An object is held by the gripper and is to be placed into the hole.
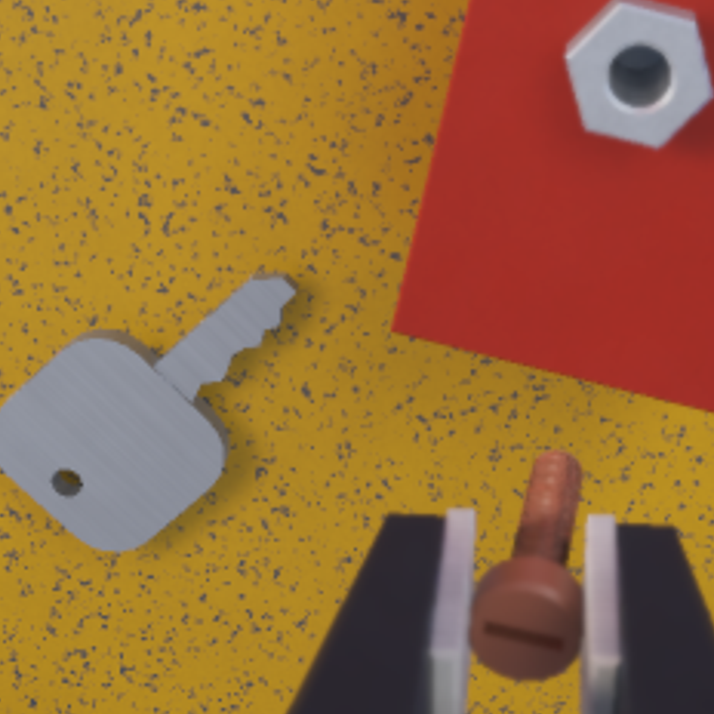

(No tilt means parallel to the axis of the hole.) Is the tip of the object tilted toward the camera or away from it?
toward

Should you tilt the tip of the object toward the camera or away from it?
away

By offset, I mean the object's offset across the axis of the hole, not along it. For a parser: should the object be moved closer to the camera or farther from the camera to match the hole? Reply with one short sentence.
It should be moved closer to the camera.

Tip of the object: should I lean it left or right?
Left.

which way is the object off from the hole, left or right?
left
